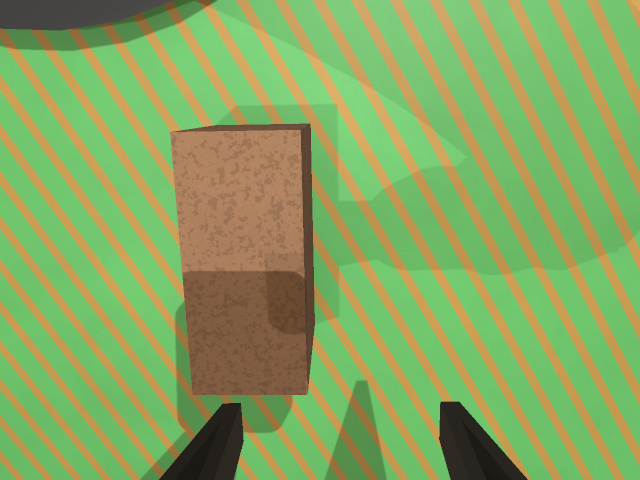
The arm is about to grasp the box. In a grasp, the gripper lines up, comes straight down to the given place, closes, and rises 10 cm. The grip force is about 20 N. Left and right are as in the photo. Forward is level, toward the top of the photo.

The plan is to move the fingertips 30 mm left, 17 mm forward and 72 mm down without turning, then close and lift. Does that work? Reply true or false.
true

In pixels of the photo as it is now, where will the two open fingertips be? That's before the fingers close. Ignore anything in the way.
(191, 259) and (317, 257)

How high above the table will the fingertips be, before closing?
38 mm

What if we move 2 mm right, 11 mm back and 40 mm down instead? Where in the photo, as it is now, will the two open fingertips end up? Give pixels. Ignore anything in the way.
(274, 378) and (420, 377)

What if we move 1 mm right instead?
(245, 422) and (443, 420)

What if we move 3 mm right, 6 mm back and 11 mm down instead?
(263, 418) and (443, 417)

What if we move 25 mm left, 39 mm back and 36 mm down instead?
(188, 465) and (331, 465)

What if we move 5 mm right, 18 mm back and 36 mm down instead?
(280, 404) and (430, 403)

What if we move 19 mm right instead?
(324, 422) and (523, 421)
